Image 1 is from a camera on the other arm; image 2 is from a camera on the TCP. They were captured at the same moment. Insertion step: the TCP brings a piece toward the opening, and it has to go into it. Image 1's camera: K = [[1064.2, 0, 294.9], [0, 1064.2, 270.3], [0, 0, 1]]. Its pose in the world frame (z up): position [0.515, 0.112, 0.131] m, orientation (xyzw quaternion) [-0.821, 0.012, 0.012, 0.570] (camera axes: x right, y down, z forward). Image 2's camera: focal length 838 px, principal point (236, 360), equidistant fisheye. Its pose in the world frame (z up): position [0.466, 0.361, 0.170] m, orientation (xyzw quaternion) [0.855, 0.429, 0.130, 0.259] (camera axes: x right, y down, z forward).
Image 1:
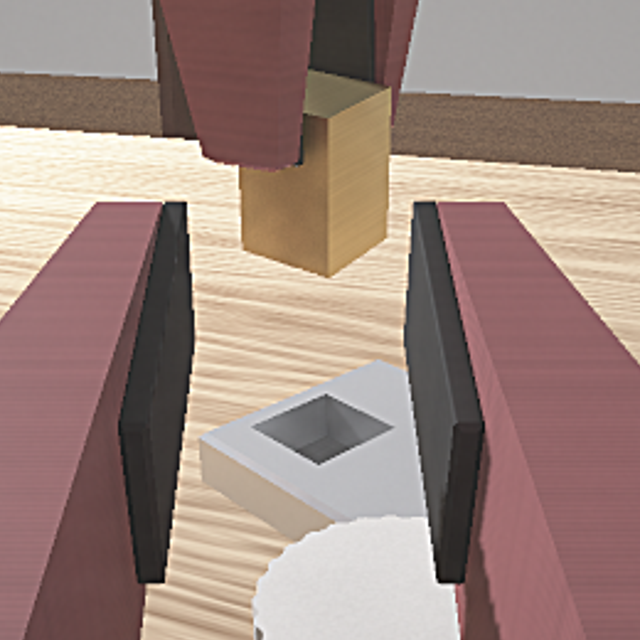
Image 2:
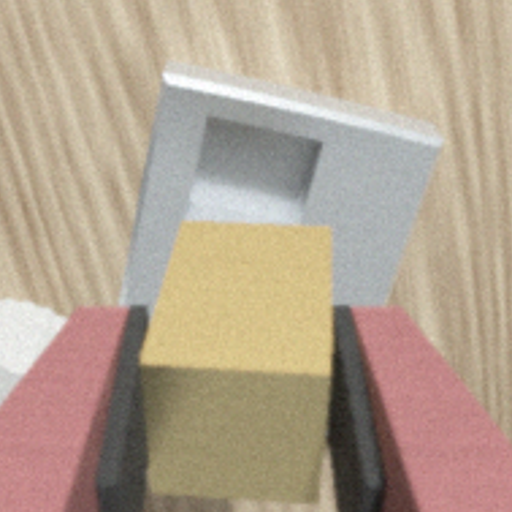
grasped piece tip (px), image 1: (315, 244)
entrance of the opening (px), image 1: (322, 427)
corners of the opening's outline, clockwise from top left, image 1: (250, 426), (325, 393), (395, 427), (318, 465)
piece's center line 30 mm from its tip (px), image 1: (314, 109)
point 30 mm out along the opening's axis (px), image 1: (319, 305)
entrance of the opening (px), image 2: (252, 182)
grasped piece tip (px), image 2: (255, 285)
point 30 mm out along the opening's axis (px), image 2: (255, 247)
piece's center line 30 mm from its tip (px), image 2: (237, 418)
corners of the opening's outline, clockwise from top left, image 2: (207, 115), (323, 141), (293, 245), (183, 222)
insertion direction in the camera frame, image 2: [0.00, -0.55, 0.83]
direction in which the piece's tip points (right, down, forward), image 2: [0.10, -0.63, 0.77]
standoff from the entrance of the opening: 4.40 cm
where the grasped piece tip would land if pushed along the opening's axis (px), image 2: (251, 180)
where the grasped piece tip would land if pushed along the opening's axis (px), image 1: (320, 427)
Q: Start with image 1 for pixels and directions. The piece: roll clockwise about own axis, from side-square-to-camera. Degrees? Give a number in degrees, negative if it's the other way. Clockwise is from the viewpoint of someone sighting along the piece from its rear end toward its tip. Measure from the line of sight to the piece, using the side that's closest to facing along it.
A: 35
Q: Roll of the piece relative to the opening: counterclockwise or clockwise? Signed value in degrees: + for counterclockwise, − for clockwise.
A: 13
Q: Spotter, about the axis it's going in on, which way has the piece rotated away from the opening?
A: Counterclockwise
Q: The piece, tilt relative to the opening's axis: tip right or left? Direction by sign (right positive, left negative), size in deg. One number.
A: -1
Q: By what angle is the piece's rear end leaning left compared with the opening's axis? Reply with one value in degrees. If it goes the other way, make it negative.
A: -1
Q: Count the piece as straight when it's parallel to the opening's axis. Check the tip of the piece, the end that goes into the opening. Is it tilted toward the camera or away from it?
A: Away from it
